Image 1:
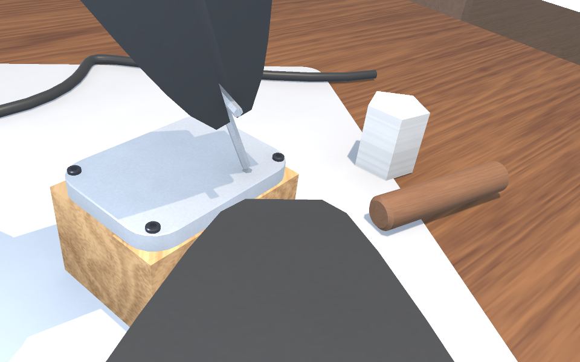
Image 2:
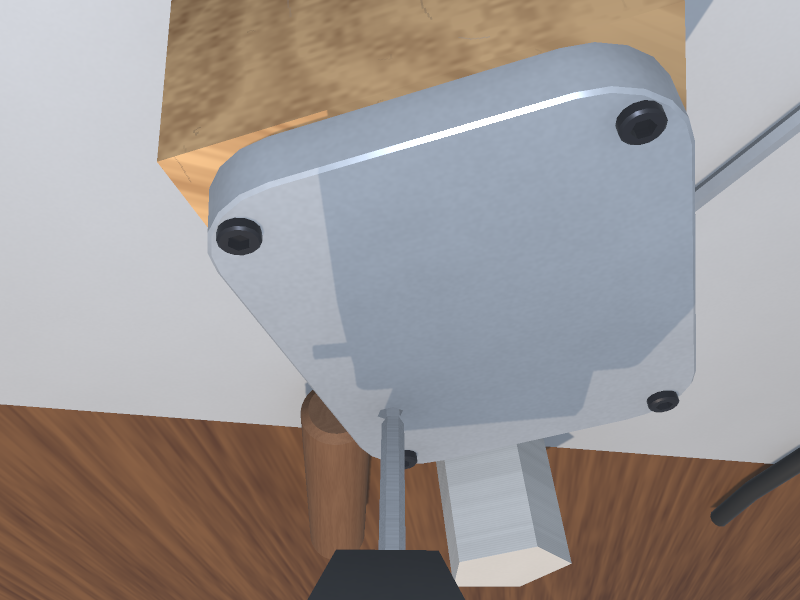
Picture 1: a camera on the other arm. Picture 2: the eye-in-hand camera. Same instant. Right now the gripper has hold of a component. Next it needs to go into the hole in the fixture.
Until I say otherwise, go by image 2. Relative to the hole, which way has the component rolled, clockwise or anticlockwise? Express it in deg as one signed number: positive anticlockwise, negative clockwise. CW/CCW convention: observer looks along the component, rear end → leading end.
-19

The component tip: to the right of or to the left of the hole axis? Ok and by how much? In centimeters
right, 0.02 cm

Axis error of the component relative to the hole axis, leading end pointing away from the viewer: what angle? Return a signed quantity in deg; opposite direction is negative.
23

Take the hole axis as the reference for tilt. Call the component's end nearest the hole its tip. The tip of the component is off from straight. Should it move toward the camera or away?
toward

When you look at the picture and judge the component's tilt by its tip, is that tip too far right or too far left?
The tip is too far right.

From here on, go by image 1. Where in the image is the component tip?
(246, 166)

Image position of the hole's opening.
(247, 170)

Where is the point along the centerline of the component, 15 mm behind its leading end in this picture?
(236, 140)

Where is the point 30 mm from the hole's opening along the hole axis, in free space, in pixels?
(252, 99)

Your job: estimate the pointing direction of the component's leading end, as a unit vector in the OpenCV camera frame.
[0.17, 0.60, 0.78]

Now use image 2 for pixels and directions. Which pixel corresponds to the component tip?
(392, 423)

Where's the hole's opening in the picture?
(390, 413)

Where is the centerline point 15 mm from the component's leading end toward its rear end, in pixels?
(392, 494)

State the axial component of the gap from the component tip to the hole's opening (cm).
0.19 cm

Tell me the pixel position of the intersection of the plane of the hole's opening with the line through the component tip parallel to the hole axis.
(391, 411)

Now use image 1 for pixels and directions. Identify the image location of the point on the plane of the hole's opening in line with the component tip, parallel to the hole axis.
(245, 170)
